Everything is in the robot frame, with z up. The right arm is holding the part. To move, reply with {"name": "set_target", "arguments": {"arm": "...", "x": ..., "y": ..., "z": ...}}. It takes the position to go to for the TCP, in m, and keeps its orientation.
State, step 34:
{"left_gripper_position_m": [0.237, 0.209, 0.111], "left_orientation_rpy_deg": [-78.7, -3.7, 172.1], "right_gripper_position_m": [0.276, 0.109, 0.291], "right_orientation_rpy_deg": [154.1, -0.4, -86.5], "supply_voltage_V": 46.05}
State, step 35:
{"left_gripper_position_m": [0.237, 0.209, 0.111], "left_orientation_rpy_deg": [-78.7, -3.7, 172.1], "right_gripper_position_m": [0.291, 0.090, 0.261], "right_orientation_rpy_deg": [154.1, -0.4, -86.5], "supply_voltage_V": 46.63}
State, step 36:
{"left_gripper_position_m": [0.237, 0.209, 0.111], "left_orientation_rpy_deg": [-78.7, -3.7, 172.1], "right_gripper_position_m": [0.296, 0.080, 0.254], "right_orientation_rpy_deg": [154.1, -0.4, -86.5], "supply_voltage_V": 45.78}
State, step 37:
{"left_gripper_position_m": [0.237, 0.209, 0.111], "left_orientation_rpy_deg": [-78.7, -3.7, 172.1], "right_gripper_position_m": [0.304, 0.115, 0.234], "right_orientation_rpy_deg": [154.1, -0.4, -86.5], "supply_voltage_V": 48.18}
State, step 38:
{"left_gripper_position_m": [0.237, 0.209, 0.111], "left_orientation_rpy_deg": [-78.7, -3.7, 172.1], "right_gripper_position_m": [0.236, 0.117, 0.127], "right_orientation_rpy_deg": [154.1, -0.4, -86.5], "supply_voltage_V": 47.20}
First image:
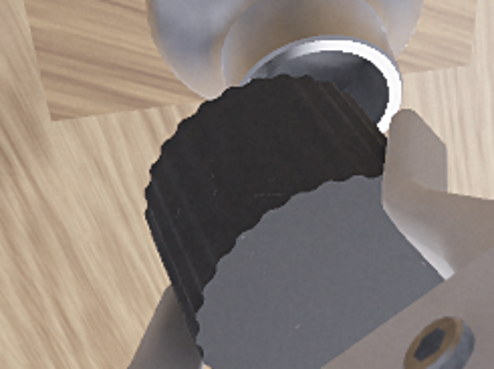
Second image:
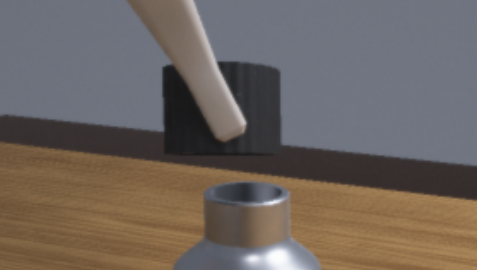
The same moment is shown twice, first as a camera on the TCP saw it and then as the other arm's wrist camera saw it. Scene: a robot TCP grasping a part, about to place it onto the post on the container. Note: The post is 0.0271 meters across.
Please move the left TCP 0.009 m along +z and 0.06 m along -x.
{"name": "set_target", "arguments": {"arm": "left", "x": 0.177, "y": 0.209, "z": 0.120}}

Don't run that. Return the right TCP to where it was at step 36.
{"name": "set_target", "arguments": {"arm": "right", "x": 0.296, "y": 0.080, "z": 0.254}}
